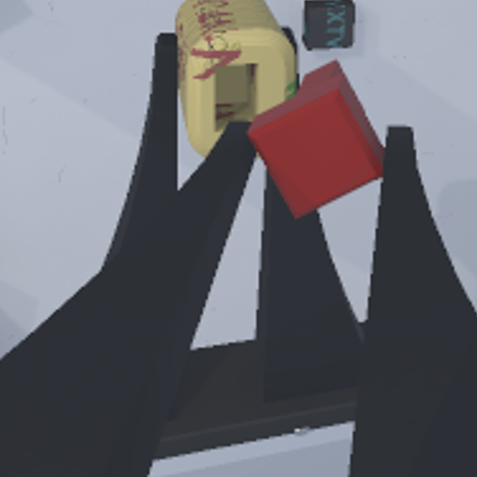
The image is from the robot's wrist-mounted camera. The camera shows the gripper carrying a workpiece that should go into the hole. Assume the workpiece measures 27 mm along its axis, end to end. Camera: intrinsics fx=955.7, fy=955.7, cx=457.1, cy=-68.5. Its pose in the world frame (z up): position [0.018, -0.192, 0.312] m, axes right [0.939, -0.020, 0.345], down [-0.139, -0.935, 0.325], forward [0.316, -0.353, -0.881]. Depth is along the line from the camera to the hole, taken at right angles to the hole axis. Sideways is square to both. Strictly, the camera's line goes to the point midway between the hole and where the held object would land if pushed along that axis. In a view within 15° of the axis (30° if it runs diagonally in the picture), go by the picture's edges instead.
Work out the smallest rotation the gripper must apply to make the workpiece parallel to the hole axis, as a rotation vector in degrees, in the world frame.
[3, 18, -3]

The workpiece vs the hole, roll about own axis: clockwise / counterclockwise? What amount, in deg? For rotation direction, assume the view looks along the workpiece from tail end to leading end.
Counterclockwise, 29 degrees

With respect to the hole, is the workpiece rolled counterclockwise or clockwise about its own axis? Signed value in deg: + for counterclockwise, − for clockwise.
29

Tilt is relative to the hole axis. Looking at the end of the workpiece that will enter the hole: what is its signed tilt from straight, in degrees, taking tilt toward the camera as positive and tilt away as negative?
-9°

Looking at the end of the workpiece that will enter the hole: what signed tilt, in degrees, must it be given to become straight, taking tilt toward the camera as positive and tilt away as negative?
9°

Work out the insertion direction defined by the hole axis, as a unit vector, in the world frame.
[0.00, -0.14, -0.99]

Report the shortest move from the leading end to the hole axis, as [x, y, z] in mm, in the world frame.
[-16.0, 1.4, -0.2]

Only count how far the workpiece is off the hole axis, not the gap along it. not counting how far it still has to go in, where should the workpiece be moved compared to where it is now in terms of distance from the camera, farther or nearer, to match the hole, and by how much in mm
nearer, 6 mm

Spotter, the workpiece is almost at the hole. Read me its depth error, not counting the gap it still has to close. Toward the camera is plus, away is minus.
-6 mm

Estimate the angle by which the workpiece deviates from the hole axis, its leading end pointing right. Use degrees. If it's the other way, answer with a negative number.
16

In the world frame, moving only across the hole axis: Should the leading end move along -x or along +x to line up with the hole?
-x

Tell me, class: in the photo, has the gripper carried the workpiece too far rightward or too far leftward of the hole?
It has carried it too far rightward.

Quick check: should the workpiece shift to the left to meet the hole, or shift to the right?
It should shift to the left.

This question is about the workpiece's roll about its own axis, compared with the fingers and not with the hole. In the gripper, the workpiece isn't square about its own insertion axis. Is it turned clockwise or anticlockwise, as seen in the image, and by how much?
anticlockwise, 29°
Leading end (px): x=335, y=92
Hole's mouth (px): x=236, y=97
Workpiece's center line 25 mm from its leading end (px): x=317, y=150
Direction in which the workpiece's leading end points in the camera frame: [-0.03, -0.16, 0.99]
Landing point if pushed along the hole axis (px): x=331, y=87
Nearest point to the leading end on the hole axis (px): x=238, y=103
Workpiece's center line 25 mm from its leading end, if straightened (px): x=373, y=151
